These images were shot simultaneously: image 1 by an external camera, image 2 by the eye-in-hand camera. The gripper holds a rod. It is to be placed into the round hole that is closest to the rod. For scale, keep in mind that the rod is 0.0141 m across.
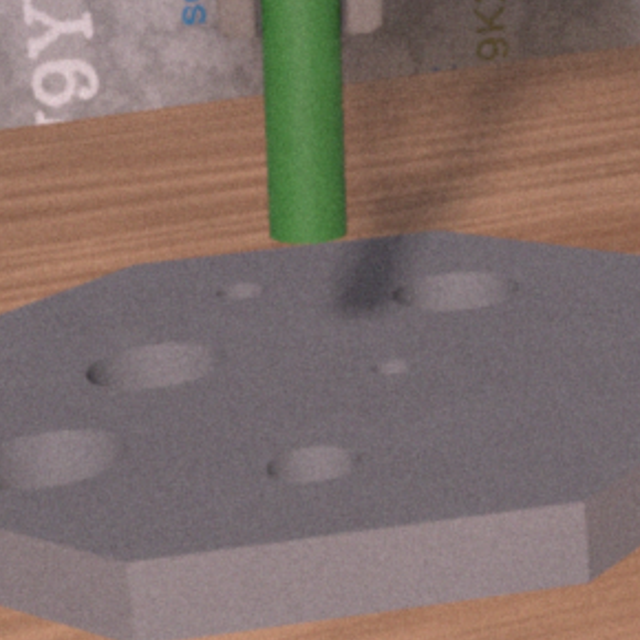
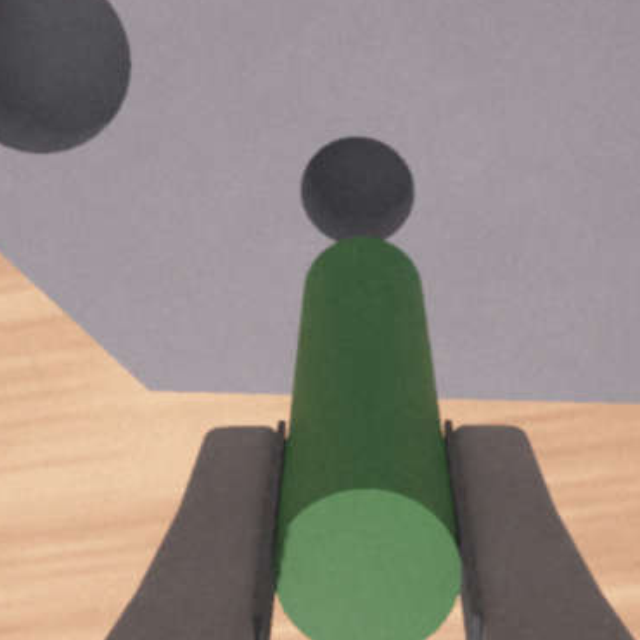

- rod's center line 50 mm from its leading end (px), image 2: (366,529)
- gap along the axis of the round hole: 43.3 mm
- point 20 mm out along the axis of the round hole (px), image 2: (349,235)
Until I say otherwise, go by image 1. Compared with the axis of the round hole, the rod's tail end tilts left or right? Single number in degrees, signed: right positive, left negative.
3
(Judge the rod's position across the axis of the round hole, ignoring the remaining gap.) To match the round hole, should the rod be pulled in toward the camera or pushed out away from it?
Pulled in
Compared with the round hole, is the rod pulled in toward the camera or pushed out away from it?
Pushed out
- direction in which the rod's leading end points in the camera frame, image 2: [0.03, -0.21, 0.98]
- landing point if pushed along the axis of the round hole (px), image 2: (376,186)
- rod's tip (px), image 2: (362,293)
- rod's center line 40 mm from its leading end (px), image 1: (300,15)
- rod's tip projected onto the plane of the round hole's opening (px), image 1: (329,459)
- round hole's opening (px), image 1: (313,463)
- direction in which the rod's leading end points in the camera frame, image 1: [0.02, 0.98, 0.19]
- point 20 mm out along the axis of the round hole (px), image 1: (304,360)
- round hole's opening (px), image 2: (357,191)
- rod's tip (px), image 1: (308,233)
